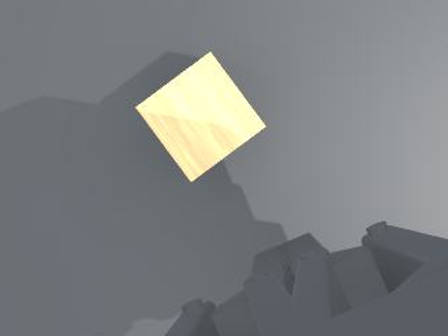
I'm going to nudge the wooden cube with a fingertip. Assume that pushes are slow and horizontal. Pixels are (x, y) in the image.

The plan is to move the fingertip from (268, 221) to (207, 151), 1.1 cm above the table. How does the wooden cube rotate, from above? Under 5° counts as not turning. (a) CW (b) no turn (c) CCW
a
